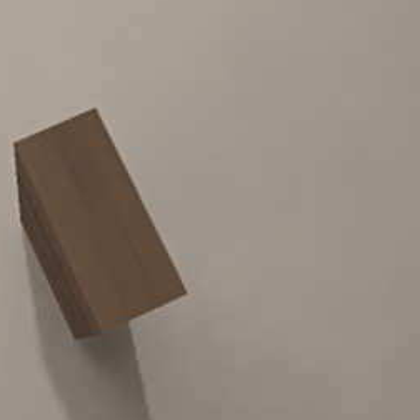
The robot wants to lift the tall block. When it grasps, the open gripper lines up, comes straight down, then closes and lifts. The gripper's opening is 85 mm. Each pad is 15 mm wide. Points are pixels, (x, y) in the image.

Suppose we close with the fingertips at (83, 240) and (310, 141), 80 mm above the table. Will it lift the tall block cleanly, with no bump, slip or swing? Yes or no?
No
